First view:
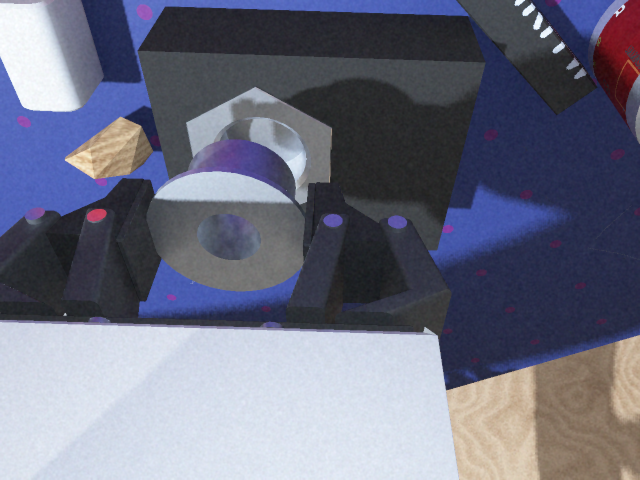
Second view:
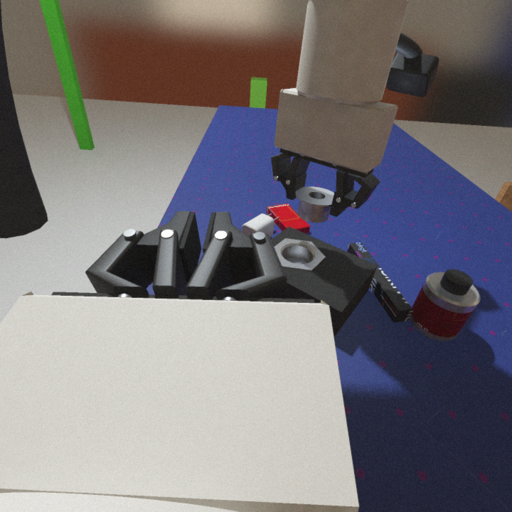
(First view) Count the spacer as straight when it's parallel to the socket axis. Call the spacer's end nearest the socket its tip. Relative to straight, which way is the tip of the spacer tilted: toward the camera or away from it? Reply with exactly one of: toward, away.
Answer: away
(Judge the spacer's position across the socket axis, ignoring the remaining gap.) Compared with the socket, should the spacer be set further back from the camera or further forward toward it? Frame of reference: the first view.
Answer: Further back
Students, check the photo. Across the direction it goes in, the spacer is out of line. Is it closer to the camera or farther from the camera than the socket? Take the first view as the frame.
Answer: Closer
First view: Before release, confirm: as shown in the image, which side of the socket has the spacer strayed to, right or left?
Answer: Left
